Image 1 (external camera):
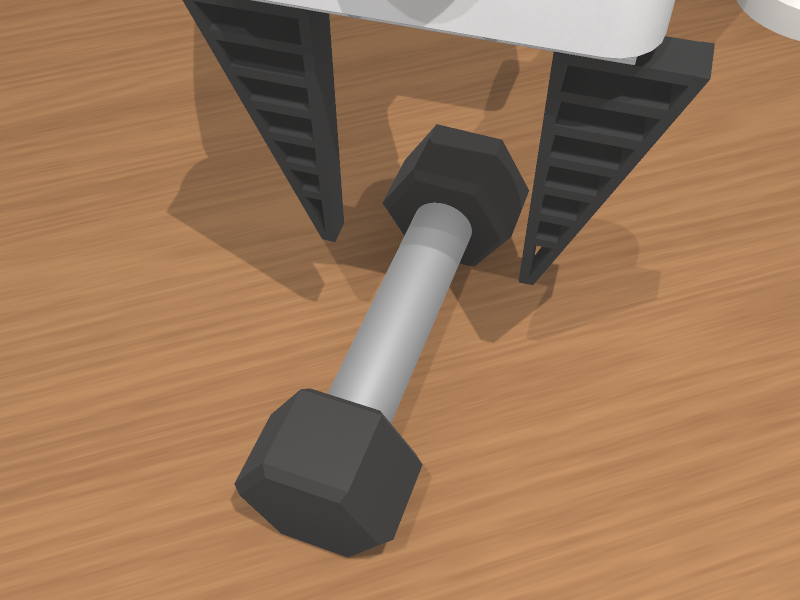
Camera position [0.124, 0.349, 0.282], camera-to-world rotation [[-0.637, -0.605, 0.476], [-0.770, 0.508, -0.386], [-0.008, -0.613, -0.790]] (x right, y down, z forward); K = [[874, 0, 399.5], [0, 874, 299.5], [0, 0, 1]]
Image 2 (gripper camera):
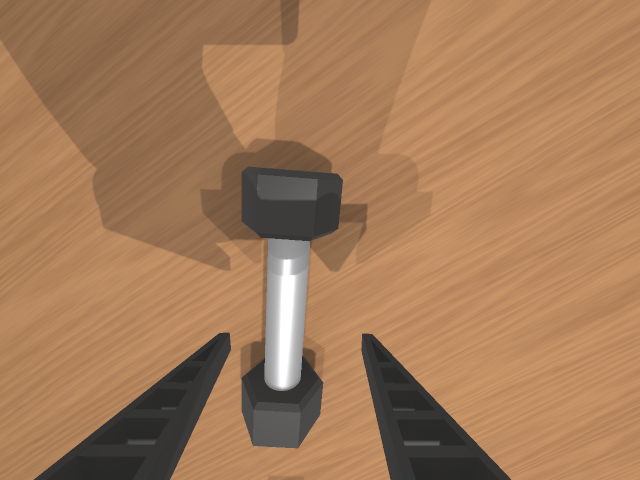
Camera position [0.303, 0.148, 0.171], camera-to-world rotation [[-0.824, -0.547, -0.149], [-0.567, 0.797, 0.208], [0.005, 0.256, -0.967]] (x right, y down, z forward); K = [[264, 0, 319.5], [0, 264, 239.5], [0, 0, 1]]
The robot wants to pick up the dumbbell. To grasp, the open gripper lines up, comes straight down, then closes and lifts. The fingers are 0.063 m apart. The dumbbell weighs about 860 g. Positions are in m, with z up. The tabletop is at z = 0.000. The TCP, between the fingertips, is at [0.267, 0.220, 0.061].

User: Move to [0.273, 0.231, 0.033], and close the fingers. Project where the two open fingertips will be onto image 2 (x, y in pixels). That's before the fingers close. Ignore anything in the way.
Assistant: [226, 319] and [334, 320]

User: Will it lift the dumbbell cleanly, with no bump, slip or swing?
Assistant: No.

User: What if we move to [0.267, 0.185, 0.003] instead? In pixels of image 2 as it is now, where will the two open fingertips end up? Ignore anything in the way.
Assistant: [285, 247] and [380, 248]

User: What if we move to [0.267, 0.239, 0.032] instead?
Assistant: [230, 333] and [335, 334]

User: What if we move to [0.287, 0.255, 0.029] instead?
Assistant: [189, 332] and [293, 333]

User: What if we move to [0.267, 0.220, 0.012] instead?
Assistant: [254, 295] and [350, 295]

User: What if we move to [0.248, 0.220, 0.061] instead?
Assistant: [264, 359] and [393, 360]

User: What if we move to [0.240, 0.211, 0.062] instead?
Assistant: [287, 356] and [417, 357]

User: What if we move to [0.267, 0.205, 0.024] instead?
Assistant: [262, 285] and [366, 286]
